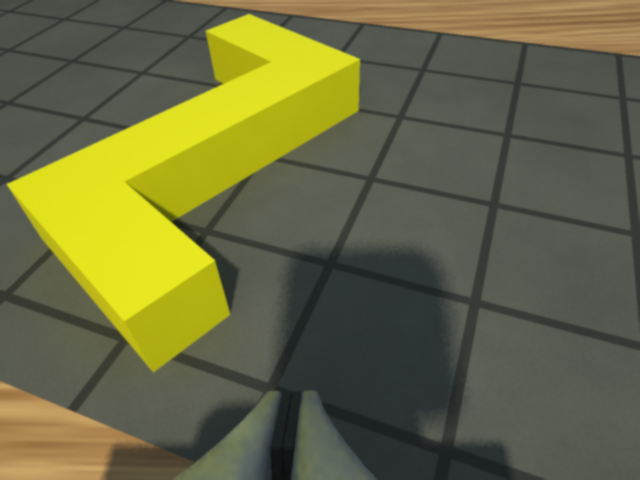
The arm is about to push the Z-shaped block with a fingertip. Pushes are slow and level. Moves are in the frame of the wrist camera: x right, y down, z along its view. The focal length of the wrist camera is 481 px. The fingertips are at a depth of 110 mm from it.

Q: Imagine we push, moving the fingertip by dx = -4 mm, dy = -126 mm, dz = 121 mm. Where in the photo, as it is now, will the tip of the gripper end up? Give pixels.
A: (298, 57)

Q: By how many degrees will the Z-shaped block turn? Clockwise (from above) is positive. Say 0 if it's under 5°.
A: -20

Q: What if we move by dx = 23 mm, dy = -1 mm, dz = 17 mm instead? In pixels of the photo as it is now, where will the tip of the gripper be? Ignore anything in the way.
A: (383, 381)

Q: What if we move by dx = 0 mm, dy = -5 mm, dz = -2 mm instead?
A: (292, 388)
